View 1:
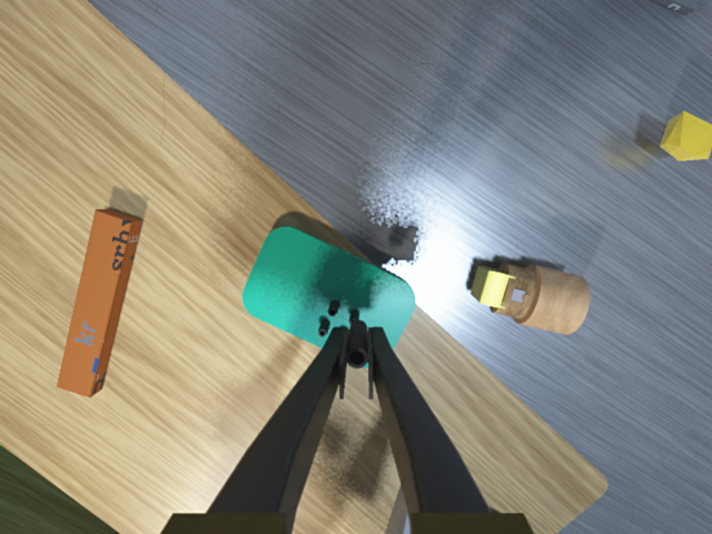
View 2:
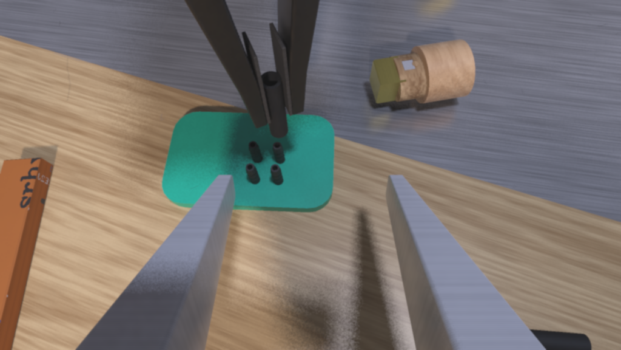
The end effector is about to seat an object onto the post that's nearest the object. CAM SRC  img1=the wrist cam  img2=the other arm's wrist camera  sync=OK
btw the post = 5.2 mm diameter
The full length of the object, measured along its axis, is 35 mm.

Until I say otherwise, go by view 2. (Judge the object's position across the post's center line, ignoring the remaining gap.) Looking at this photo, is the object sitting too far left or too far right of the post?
It's sitting too far right.
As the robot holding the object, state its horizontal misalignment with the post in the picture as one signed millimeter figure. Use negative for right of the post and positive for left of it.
-2 mm
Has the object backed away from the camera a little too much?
Yes
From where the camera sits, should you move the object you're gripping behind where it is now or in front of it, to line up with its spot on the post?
In front
